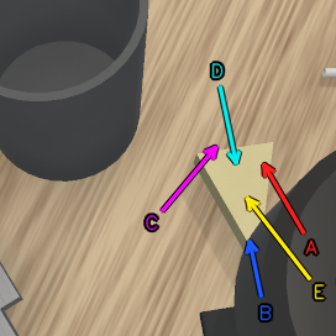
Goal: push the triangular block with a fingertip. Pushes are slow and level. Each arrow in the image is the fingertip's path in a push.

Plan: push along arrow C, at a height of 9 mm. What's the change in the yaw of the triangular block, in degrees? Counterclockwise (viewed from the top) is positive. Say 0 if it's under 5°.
-35
